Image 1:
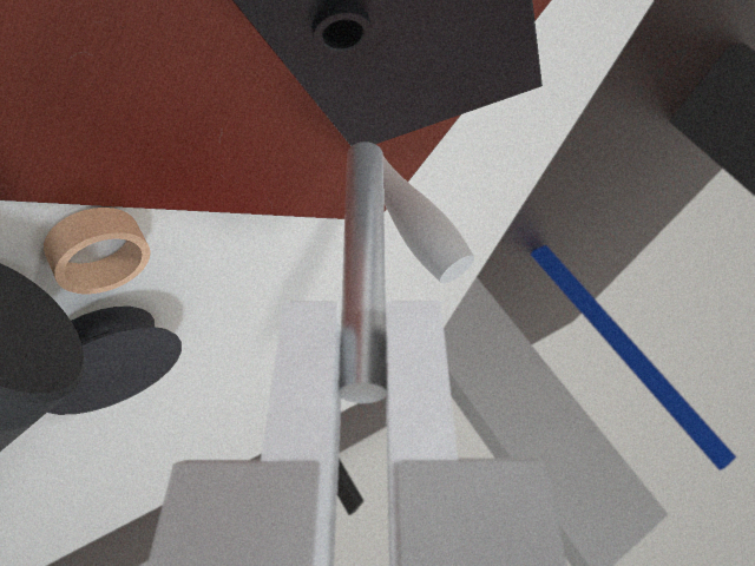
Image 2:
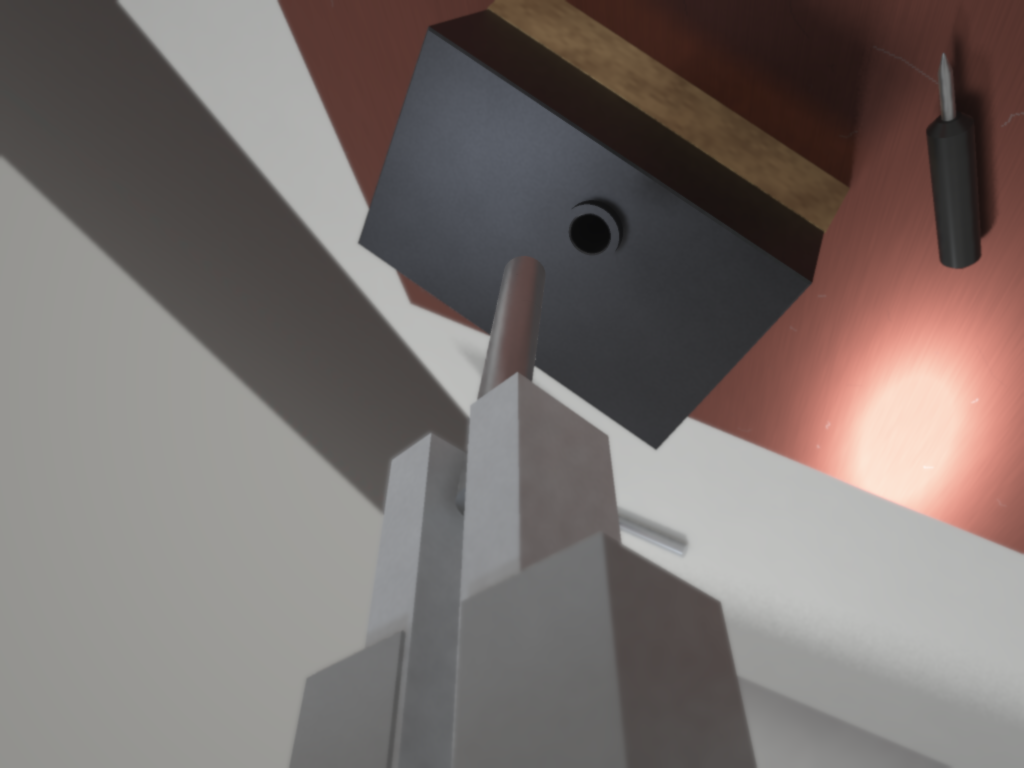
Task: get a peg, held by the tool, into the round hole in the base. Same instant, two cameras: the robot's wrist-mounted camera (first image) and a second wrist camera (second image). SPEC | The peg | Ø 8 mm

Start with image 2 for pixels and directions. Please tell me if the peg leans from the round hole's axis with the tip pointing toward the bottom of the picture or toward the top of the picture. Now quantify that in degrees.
6° up
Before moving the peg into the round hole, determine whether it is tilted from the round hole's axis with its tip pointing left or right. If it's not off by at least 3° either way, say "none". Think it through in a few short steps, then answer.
Tip at (524, 274)
30 mm back along its center line: (507, 374)
If it were straight, that would be at (448, 351)
The difference has a component of 55.4 px right
At about 5.81 px/mm, that's 55.4 / 5.81 = 9.5 mm
Its tail end leans asin(9.5 / 30) = 18° that way, so its tip points left
=> Left
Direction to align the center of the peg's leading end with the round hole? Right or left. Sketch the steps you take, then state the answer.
Tip at (524, 274), round hole at (589, 234)
Gap along the axis ≈ 29.4 mm
Pushed straight in, it lands at (578, 220)
Its miss has a component of 12.4 px left
Scale that way ≈ 4.31 px/mm
Offset = 12.4 / 4.31 = 2.9 mm
=> Right
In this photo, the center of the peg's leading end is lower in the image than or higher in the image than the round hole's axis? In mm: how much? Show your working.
Tip at (524, 274), round hole at (589, 234)
Gap along the axis ≈ 29.4 mm
Pushed straight in, it lands at (578, 220)
Its miss has a component of 11.9 px toward the top of the picture
Scale that way ≈ 4.26 px/mm
Offset = 11.9 / 4.26 = 2.8 mm
=> 2.8 mm higher
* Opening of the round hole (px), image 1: (343, 35)
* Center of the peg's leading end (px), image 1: (365, 155)
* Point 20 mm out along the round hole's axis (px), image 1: (357, 109)
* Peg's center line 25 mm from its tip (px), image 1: (364, 244)
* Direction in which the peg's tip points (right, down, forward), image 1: [-0.01, -0.82, 0.57]
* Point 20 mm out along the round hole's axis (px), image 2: (556, 270)
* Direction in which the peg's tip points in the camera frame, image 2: [0.10, -0.65, 0.76]
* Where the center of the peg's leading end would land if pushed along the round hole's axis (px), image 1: (344, 47)
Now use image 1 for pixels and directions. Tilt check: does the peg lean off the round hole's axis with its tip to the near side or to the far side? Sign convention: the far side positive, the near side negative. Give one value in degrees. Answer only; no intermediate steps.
18
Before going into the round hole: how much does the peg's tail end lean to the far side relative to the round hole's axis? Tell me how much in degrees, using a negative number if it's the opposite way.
-18
